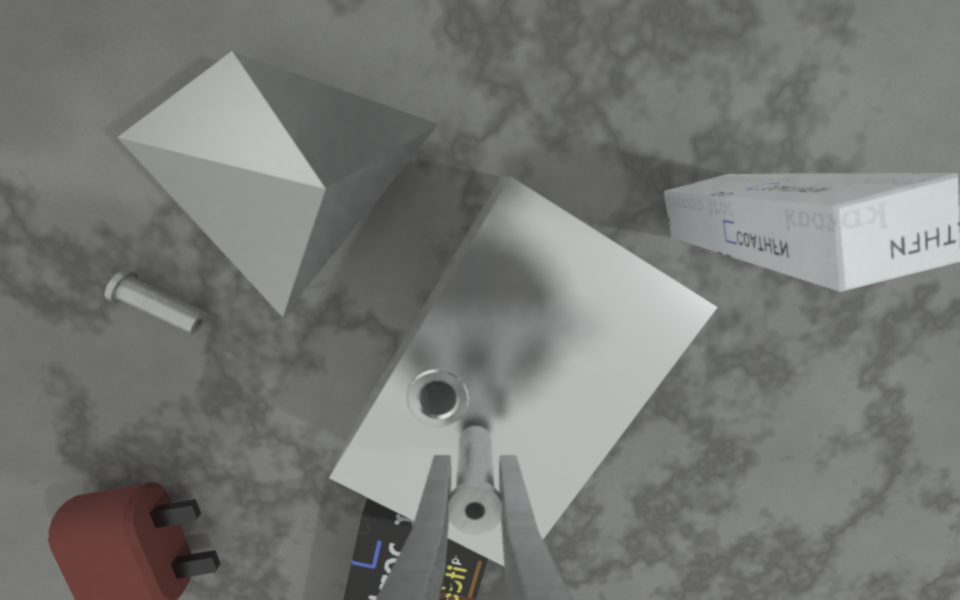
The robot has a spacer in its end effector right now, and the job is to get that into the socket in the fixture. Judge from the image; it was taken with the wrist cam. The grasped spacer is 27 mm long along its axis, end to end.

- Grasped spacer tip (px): (475, 440)
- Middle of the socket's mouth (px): (437, 399)
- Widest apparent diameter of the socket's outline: 38 px
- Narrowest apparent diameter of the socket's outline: 34 px
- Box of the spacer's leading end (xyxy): [459, 426, 491, 455]
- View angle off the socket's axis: 26.2 deg
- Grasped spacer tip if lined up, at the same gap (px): (437, 402)
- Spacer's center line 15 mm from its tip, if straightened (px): (475, 475)
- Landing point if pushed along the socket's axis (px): (475, 437)

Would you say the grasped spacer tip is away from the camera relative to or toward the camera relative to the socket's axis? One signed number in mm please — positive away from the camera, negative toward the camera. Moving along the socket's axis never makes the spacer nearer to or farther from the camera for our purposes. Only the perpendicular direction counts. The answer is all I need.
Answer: 10.1

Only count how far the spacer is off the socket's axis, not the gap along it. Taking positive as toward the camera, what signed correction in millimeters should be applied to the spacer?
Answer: +10.1 mm
